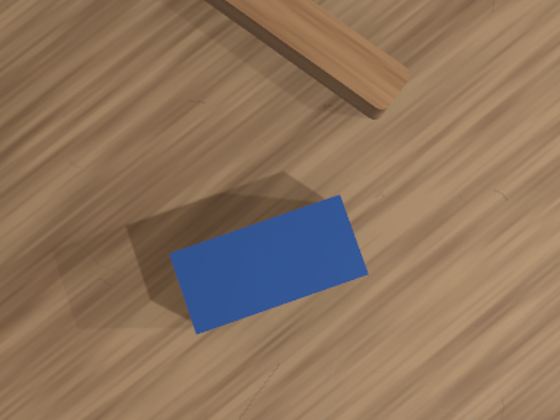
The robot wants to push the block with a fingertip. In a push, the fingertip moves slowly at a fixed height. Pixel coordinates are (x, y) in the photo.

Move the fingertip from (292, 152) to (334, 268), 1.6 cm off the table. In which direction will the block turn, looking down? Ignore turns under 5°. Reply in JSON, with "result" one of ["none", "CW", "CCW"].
{"result": "CW"}
